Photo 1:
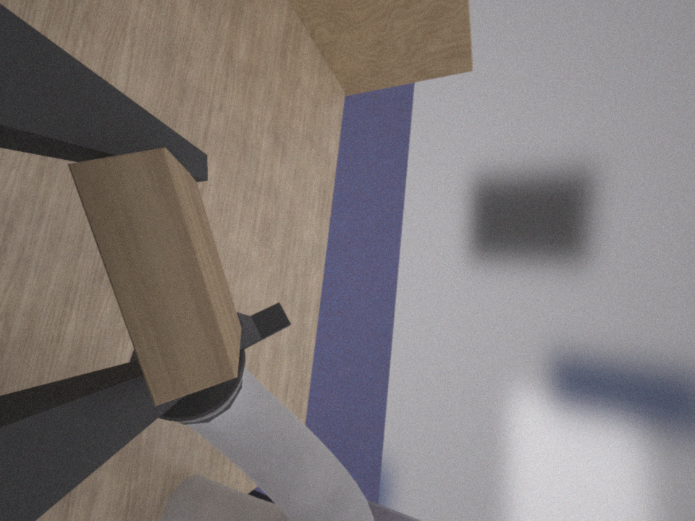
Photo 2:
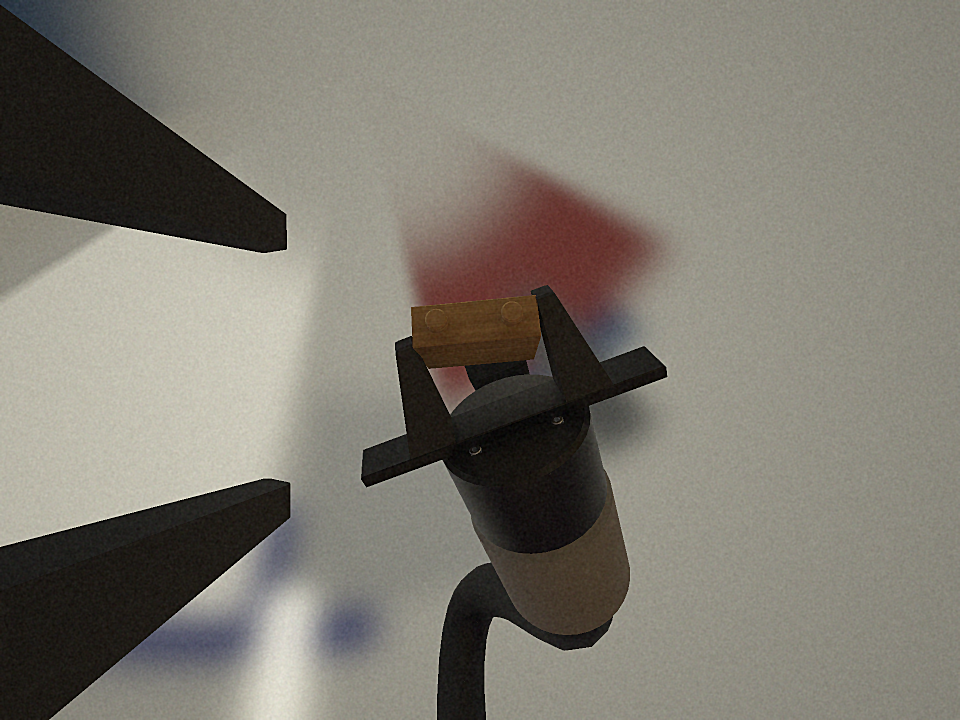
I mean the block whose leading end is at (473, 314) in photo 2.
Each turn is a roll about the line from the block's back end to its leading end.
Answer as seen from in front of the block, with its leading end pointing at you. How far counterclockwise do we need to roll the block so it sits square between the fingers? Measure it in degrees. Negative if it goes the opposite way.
+15.0
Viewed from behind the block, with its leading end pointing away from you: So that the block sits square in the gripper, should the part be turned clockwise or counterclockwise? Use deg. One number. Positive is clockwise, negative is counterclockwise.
+15.0
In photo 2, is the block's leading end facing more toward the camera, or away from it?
Toward
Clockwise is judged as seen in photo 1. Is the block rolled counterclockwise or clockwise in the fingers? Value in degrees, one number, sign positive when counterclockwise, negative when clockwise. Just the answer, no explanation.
+15.0
